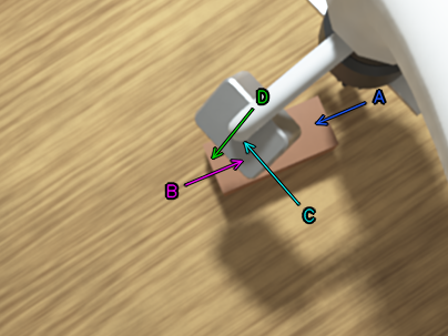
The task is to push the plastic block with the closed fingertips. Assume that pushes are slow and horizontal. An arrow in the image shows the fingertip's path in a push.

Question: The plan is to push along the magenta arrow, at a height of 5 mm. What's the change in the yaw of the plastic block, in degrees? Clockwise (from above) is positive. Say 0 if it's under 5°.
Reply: 0
